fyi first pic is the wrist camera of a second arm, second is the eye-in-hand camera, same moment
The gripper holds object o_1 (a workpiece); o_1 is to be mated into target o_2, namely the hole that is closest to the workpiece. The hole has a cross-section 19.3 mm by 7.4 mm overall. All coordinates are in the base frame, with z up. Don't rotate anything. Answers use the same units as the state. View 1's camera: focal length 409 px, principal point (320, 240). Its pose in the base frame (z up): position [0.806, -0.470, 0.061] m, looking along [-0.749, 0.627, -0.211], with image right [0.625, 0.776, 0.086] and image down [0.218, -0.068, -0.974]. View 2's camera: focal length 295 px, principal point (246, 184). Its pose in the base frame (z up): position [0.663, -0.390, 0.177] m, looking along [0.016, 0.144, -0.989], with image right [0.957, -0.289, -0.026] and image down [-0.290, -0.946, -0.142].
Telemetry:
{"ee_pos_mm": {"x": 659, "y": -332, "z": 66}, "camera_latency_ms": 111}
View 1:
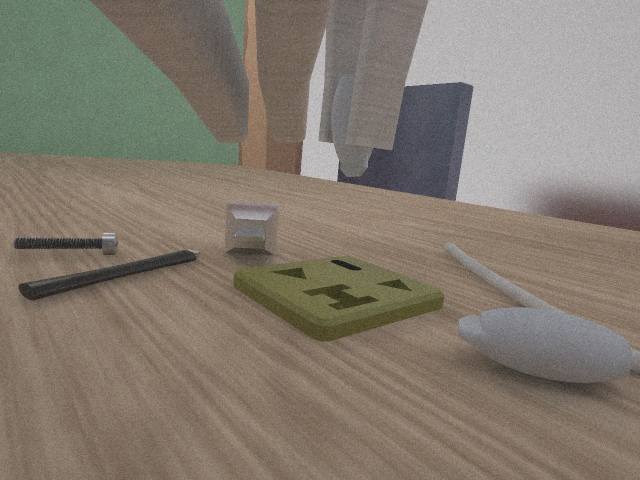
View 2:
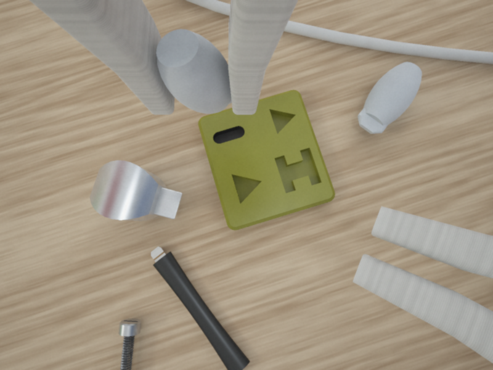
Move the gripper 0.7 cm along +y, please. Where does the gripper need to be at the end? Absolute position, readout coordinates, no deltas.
{"x": 659, "y": -325, "z": 66}
